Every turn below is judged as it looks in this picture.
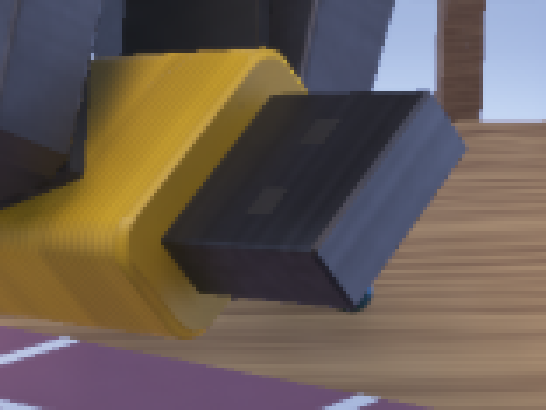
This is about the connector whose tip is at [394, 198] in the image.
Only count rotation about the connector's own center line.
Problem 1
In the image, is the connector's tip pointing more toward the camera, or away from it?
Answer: Toward

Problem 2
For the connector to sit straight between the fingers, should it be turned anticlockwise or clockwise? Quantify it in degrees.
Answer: 27° anticlockwise
